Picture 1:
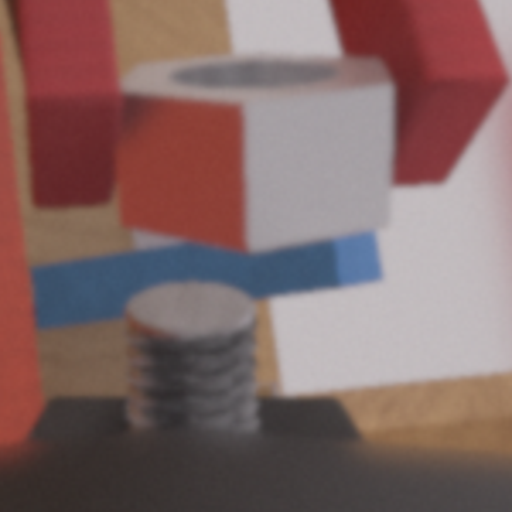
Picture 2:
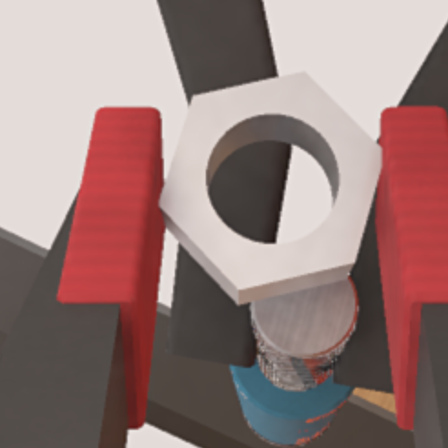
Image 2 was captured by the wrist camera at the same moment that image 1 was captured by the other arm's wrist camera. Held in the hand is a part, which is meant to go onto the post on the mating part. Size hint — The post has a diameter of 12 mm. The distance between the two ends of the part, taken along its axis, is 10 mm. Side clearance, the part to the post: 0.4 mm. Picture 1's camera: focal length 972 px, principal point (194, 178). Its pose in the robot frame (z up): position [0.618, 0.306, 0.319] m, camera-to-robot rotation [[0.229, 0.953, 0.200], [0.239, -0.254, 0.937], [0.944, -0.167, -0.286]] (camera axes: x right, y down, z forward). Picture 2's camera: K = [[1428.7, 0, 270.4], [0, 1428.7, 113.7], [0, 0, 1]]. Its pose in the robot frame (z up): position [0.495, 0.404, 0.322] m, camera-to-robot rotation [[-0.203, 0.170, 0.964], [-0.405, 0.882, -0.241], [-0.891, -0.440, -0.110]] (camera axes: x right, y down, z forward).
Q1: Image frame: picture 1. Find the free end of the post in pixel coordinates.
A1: (190, 304)

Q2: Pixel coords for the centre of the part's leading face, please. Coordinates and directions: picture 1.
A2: (256, 205)

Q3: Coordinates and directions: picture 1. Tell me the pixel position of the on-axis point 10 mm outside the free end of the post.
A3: (188, 195)

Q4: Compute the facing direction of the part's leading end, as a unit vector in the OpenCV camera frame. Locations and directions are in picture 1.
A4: [0.04, 0.96, 0.27]

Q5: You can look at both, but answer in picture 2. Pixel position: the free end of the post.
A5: (304, 303)

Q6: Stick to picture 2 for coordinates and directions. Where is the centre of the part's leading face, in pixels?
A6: (269, 200)

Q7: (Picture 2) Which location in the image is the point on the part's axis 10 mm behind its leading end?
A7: (272, 178)

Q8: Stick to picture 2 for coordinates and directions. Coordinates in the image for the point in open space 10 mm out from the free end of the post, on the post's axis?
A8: (307, 290)

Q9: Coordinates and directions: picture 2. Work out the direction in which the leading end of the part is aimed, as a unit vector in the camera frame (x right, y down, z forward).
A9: [-0.03, 0.27, 0.96]

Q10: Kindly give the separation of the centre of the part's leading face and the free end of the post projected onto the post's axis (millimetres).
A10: 11.4 mm

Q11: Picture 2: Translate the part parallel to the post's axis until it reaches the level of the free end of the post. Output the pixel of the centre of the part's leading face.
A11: (269, 222)

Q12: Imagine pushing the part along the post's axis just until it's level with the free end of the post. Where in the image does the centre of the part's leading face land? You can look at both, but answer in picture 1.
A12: (256, 343)

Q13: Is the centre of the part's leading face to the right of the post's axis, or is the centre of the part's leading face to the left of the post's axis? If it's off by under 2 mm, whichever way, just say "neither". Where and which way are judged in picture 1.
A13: right

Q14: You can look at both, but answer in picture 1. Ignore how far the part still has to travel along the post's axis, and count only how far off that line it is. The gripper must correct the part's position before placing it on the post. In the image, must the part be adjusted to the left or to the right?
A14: To the left

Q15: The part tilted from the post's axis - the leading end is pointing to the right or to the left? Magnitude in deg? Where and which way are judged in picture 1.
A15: right, 1°

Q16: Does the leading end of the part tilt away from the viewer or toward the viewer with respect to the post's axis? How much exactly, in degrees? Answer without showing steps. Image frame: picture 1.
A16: away, 1°

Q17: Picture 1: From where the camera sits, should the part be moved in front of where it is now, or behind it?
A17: behind

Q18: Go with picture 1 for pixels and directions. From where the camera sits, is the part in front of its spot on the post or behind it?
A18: in front

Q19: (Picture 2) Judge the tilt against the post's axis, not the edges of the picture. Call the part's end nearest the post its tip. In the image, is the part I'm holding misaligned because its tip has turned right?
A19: No
